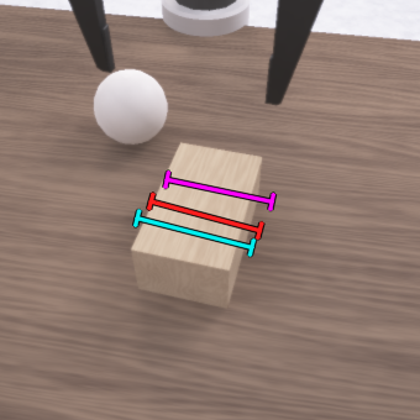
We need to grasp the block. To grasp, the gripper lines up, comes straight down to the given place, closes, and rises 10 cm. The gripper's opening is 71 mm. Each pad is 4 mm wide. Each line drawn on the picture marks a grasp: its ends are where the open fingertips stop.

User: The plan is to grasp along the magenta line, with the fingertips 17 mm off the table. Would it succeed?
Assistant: Yes.
